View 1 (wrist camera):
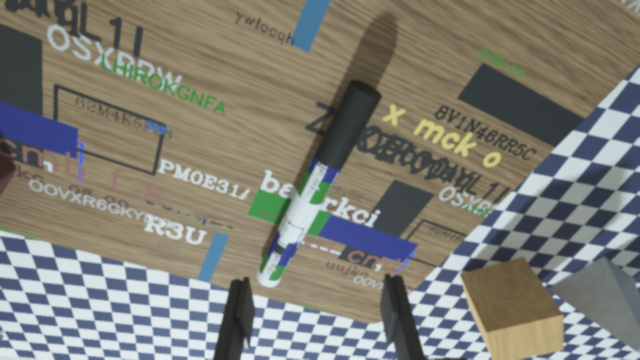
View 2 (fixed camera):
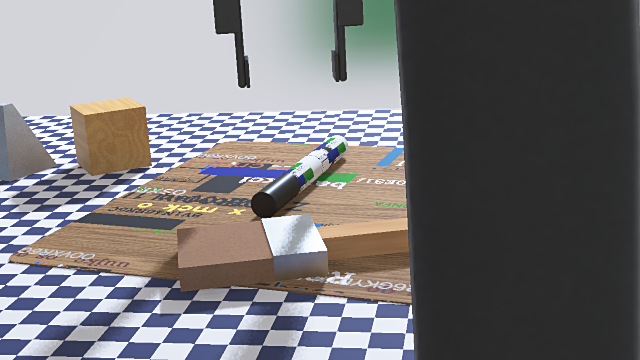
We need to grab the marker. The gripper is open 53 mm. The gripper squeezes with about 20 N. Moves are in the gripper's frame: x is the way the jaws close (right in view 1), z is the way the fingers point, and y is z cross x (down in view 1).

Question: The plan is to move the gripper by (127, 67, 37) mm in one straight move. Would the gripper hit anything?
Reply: Yes

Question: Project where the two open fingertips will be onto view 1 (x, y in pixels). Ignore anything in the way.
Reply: (478, 303) and (562, 301)

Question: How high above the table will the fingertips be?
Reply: 31 mm

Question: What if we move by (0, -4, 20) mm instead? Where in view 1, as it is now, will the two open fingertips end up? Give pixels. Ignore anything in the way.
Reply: (257, 251) and (374, 248)

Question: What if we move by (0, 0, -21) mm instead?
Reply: (244, 343) and (391, 339)

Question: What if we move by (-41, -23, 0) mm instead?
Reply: (133, 257) and (278, 254)

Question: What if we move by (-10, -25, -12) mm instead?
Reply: (206, 278) and (364, 275)

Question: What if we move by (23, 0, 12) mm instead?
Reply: (309, 268) and (428, 265)

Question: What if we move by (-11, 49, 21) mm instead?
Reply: (249, 316) and (346, 313)

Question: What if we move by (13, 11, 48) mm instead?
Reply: (292, 229) and (388, 227)
